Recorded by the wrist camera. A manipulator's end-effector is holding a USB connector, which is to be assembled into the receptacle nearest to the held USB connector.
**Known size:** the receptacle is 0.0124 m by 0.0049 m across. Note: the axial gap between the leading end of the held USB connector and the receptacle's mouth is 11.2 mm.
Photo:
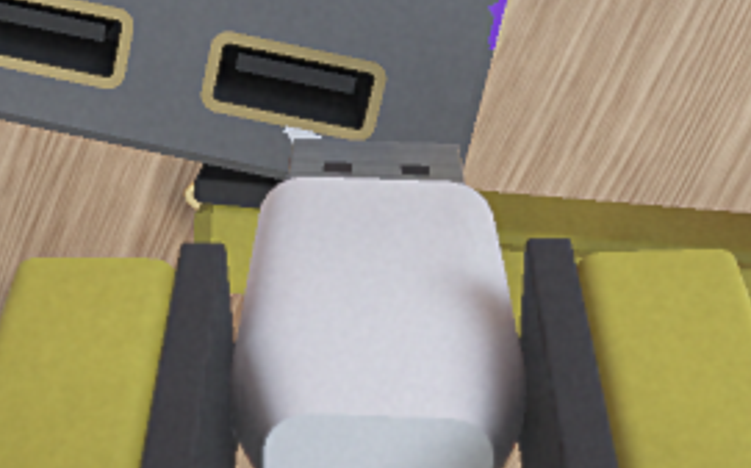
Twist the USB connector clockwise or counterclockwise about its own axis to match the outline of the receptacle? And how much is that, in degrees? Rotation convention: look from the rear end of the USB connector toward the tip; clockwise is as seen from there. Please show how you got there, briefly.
Across its tip, its midline runs from [291, 165] to [457, 171]
Matched to the receptacle, that would run from [293, 151] to [454, 185]
So it's rolled about 11° counterclockwise
Final answer: clockwise, 11°
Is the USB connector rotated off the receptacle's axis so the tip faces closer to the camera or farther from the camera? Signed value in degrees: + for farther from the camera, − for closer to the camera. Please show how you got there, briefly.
Tip at [374, 168]
30 mm back along its center line: [377, 378]
If it were straight, that would be at [401, 355]
The difference has a component of 22.5 px farther from the camera
At about 16.96 px/mm, that's 22.5 / 16.96 = 1.3 mm
Its rear end leans asin(1.3 / 30) = 2° that way, so its tip points closer to the camera
Final answer: -2
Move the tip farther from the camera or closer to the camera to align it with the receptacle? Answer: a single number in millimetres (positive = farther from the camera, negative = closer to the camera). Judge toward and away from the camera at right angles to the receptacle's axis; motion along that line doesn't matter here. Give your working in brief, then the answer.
Tip at [374, 168], receptacle at [293, 86]
Gap along the axis ≈ 11.2 mm
Pushed straight in, it lands at [368, 124]
Its miss has a component of 41.5 px farther from the camera
Scale that way ≈ 11.99 px/mm
Offset = 41.5 / 11.99 = 3.5 mm
Final answer: -3.5
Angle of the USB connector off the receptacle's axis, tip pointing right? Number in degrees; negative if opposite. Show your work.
Tip at [374, 168]
30 mm back along its center line: [377, 378]
If it were straight, that would be at [401, 355]
The difference has a component of 25.6 px left
At about 19.25 px/mm, that's 25.6 / 19.25 = 1.3 mm
Its rear end leans asin(1.3 / 30) = 2° that way, so its tip points right
Final answer: 2
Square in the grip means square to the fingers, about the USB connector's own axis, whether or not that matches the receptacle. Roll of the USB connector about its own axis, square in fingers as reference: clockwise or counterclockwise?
clockwise
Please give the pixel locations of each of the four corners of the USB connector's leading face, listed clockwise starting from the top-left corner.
[292, 136], [459, 142], [455, 200], [291, 194]
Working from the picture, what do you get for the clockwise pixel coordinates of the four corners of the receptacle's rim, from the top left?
[223, 41], [376, 73], [362, 131], [211, 99]
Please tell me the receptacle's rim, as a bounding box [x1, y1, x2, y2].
[211, 41, 376, 131]
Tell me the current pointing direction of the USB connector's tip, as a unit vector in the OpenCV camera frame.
[0.01, -0.30, 0.95]
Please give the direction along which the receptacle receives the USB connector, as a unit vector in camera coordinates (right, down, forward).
[-0.04, -0.26, 0.97]
